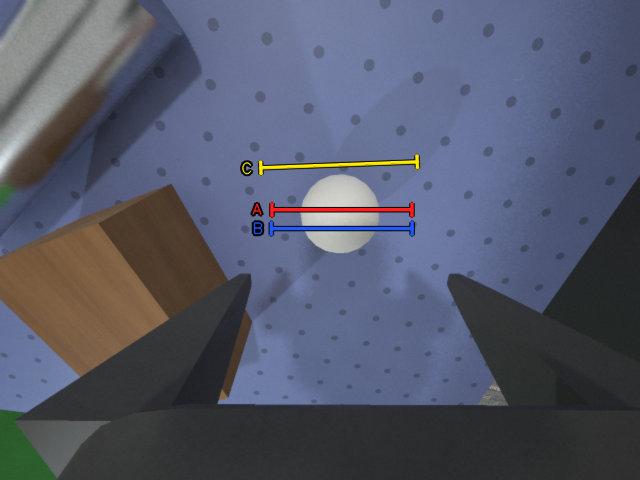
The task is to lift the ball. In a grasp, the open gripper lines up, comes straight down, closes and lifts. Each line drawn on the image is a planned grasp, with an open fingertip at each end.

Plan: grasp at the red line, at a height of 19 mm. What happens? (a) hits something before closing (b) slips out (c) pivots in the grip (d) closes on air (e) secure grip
e
